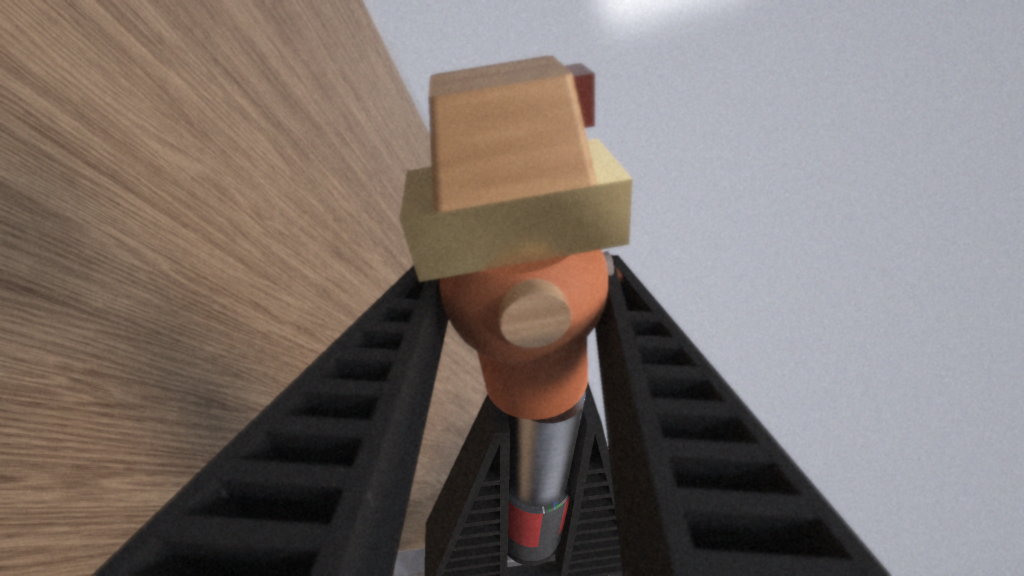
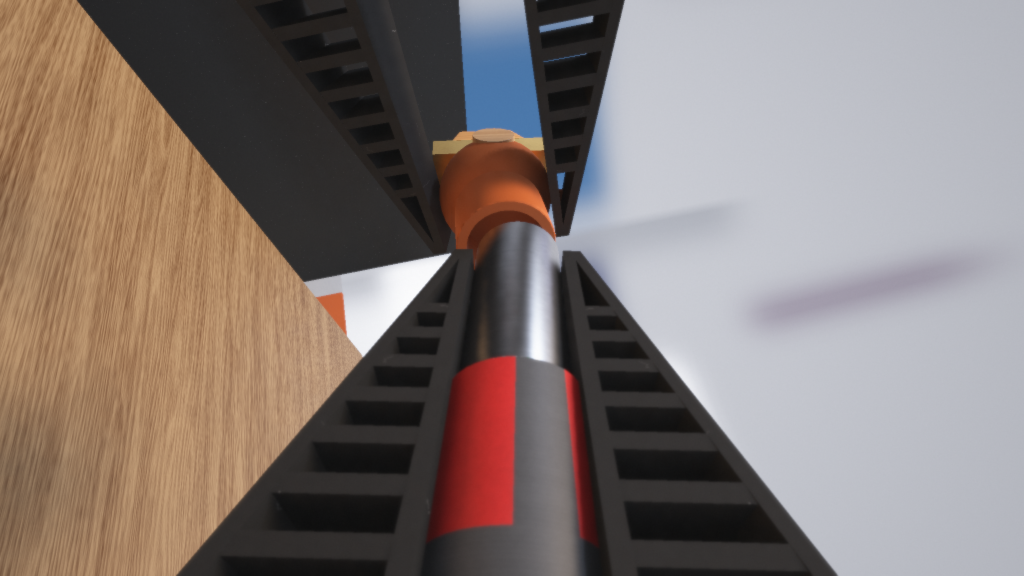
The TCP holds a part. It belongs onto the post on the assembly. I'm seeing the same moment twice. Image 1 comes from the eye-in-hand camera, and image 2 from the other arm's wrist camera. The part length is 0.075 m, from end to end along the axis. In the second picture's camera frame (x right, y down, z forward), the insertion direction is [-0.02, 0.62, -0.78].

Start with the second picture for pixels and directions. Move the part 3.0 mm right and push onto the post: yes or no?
No. Swing the part's tail end 8° right, pivoting on its leading end. Then make that move, and push it straight on.
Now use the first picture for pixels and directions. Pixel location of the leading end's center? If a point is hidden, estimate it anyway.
x=536, y=376
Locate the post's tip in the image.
x=546, y=389
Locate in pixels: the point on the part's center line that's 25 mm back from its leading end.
x=526, y=305
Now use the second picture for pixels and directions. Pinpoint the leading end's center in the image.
x=506, y=246
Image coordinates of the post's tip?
x=517, y=257
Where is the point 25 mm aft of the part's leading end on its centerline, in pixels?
x=497, y=205
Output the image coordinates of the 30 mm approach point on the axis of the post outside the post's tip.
x=518, y=203
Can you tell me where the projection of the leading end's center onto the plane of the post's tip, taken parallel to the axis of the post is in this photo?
x=506, y=258
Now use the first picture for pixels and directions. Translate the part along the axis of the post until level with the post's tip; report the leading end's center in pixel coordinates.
x=534, y=389
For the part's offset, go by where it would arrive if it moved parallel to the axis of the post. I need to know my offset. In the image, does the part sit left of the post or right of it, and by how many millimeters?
Left of it, 3.0 mm
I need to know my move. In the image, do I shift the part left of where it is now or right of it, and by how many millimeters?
Right of it, 3.0 mm
